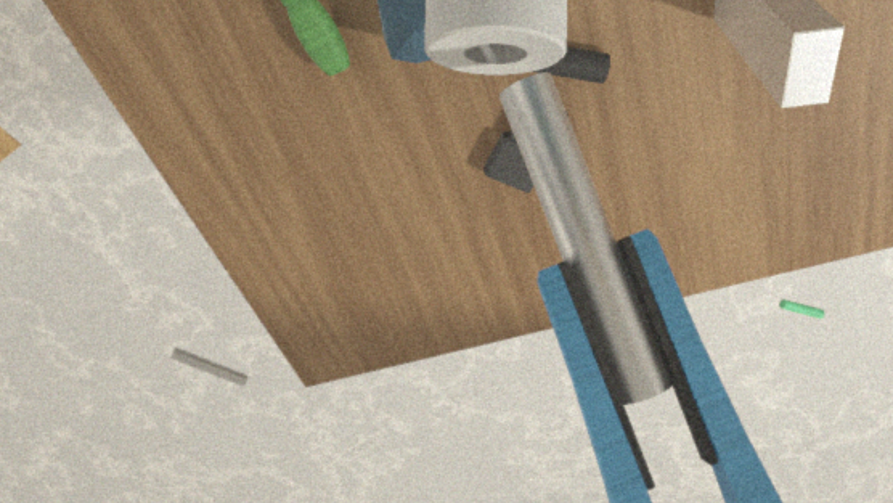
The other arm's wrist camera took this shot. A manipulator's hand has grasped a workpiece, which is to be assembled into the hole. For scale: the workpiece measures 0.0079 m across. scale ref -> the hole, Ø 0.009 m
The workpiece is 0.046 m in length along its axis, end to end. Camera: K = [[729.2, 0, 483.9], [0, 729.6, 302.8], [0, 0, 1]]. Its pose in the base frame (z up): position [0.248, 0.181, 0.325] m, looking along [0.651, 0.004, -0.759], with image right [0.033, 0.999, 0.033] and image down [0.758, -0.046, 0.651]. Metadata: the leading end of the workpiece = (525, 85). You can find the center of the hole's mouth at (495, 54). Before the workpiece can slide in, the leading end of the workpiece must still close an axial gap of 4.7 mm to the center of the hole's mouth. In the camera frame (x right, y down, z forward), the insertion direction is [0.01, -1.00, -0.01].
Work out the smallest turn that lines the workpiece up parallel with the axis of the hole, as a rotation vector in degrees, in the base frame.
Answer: [14, 1, -17]
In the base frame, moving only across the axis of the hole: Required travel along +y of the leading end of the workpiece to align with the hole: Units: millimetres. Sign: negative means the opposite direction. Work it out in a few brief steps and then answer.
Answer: Move right ≈ -4.2 mm, along [0.02, 1.00, 0.06]
Move farther from the camera ≈ 0.8 mm, along [0.64, 0.04, -0.77]
y: -4.2 × 1.0 + 0.8 × 0.04 = -4.2 mm
Final answer: -4.2
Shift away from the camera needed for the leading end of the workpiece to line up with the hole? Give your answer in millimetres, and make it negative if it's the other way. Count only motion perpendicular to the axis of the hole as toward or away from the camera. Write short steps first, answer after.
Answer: Tip at (525, 85), hole at (495, 54)
Gap along the axis ≈ 4.7 mm
Pushed straight in, it lands at (525, 52)
Its miss has a component of 1.8 px closer to the camera
Scale that way ≈ 2.32 px/mm
Offset = 1.8 / 2.32 = 0.8 mm
Final answer: +0.8
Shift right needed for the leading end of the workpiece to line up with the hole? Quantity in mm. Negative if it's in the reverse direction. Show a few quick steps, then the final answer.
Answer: Tip at (525, 85), hole at (495, 54)
Gap along the axis ≈ 4.7 mm
Pushed straight in, it lands at (525, 52)
Its miss has a component of 29.9 px right
Scale that way ≈ 7.1 px/mm
Offset = 29.9 / 7.1 = 4.2 mm
Final answer: -4.2
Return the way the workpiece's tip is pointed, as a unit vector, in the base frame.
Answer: [-0.72, -0.32, -0.62]
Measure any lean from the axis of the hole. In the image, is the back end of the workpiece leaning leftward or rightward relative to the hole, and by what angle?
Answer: Rightward, 22°
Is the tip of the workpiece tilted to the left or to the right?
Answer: The tip is tilted to the left.
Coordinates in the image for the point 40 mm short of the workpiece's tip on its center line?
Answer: (628, 351)
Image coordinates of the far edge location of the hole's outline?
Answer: (496, 64)
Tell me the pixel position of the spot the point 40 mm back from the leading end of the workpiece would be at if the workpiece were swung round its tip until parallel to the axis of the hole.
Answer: (521, 370)
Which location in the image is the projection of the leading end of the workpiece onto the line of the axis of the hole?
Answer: (495, 87)
